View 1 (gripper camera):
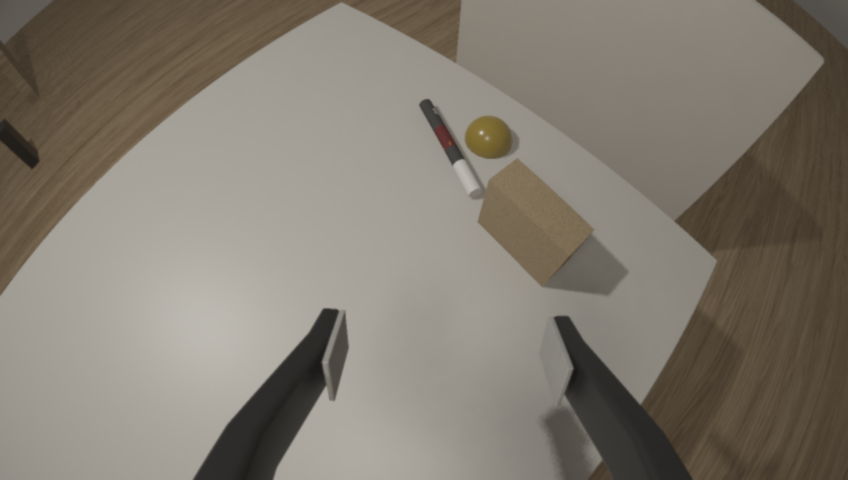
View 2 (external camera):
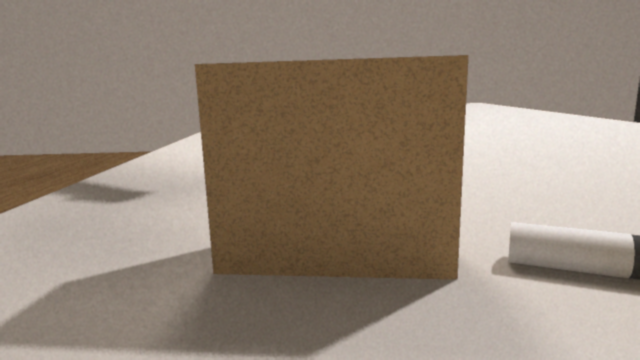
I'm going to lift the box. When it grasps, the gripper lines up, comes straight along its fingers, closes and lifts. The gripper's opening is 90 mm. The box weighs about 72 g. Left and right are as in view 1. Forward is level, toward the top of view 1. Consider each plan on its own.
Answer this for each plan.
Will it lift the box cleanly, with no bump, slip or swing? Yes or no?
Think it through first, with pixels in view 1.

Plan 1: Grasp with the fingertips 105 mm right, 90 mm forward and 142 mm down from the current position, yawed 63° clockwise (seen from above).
Open fingertips: (527, 220) and (576, 305)
Their height above the table: 49 mm
Way in: a finger hits the box at (511, 202).
Answer: No

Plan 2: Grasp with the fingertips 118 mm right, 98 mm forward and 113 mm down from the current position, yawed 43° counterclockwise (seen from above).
Open fingertips: (541, 274) and (604, 210)
Their height above the table: 77 mm
Way in: clear.
The fingers overlap it by 7 mm from their tips.
Width at the pads: 37 mm
Once gripped, the pads press on it head-on.
Weight: about 72 g
Center of mass: (531, 225)
The pads can hold that.
Answer: Yes

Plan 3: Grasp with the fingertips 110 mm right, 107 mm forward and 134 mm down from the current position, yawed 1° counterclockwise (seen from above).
Open fingertips: (509, 238) and (602, 241)
Their height above the table: 57 mm
Way in: clear.
The fingers overlap it by 34 mm from their tips.
Width at the pads: 55 mm
Once gripped, the pads press on it about 15° from head-on.
Weight: about 72 g
Center of mass: (531, 225)
The pads can hold that.
Answer: Yes
